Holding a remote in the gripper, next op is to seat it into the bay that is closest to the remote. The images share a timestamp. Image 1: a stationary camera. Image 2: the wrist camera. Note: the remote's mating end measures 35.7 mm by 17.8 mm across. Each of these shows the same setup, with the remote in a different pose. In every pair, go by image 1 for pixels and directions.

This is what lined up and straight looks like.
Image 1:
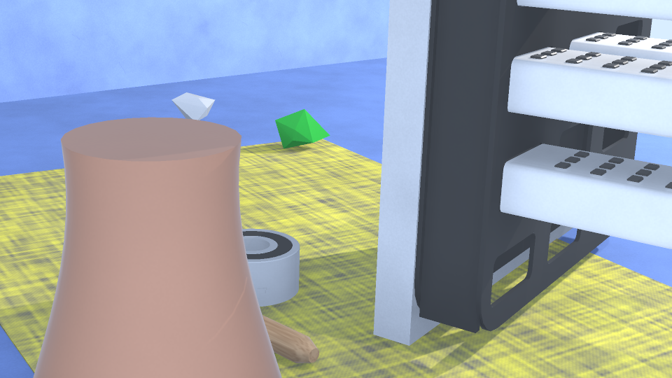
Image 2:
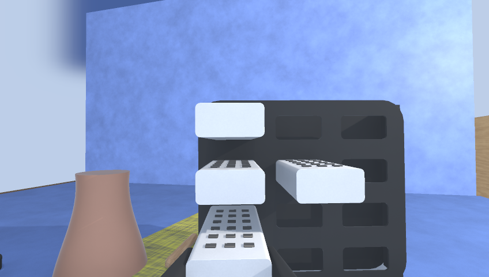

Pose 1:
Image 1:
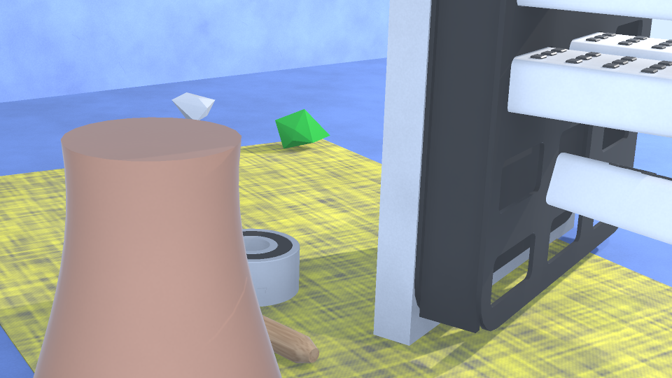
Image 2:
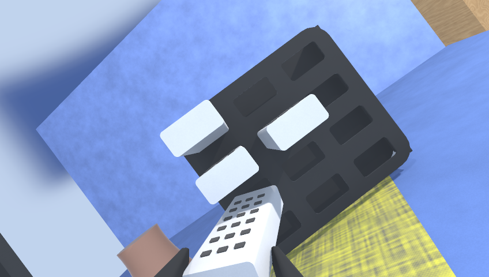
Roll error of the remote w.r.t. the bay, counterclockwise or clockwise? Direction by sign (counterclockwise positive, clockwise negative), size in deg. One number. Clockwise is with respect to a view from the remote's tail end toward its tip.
-16
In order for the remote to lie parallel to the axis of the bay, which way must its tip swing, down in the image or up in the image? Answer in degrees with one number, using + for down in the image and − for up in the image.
5
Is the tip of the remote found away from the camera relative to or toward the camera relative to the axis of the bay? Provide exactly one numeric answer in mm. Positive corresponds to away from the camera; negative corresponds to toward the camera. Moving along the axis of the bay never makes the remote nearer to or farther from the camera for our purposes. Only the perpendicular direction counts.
1.5
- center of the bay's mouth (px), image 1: (522, 176)

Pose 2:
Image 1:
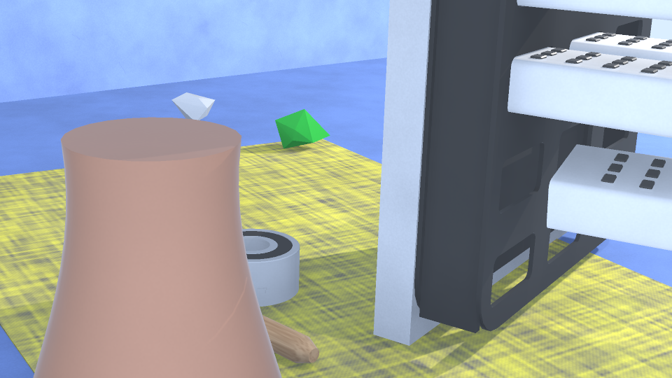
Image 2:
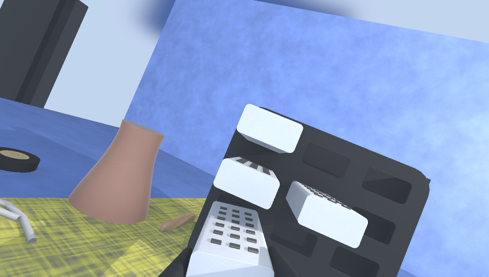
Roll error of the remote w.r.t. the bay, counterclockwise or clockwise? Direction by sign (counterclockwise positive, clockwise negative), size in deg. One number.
9
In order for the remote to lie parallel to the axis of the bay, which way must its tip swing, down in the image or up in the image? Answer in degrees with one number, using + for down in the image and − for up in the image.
-2
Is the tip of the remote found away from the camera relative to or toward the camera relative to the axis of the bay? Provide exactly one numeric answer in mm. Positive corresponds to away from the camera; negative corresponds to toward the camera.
0.0
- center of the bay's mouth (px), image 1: (522, 176)
